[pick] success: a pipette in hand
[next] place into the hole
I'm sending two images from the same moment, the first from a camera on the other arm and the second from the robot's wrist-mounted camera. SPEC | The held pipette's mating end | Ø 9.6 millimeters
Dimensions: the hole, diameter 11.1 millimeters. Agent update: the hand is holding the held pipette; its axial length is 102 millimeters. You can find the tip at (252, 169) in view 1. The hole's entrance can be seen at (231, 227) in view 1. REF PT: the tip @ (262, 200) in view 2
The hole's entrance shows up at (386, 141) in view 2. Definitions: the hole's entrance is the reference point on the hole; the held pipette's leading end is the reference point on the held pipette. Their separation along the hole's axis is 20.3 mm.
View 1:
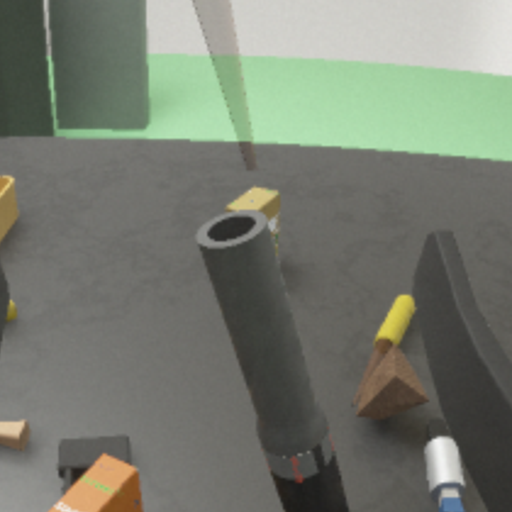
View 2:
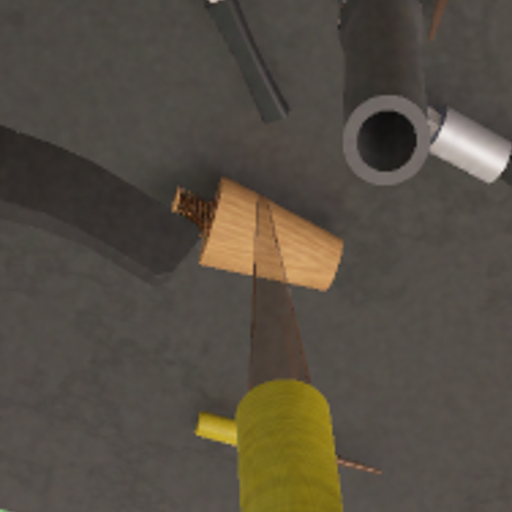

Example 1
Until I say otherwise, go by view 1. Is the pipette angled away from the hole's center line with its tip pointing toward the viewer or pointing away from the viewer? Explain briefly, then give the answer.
If it were straight, the pipette would be seen about 68° from end-on
It's seen about 75° from end-on
Its back end leans 75 - 68 = 7° away from the viewer, so its tip points toward the viewer
Final answer: toward

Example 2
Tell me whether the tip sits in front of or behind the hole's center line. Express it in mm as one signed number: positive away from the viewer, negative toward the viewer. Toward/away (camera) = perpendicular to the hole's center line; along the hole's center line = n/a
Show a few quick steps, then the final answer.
View 1: tip at (252, 169), hole at (231, 227)
View 2: tip at (262, 200), hole at (386, 141)
Let g be the gap along the axis, d the offset away from view 1's camera, and s the offset to the right in view 1
s ≈ 7.3 mm
In view 1 it looks 8.9 mm out along the axis: 0.89 g + 0.45 d - 0.01 s = 8.9
In view 2 it looks -21.6 mm across the axis (right is positive): 0.93 d - 0.36 s = -21.6
Solving: g = 20.4 mm, d = -20.4 mm
Final answer: -20.4
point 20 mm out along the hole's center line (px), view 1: (205, 145)
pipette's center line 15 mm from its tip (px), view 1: (233, 88)
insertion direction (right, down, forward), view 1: [0.27, 0.81, 0.51]
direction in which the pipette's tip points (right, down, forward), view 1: [0.23, 0.89, 0.40]
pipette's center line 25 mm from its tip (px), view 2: (270, 286)
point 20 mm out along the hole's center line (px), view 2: (389, 190)
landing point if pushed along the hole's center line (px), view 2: (269, 150)
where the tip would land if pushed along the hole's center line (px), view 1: (278, 263)

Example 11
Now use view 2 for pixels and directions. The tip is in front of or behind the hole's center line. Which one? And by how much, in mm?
2.7 mm behind
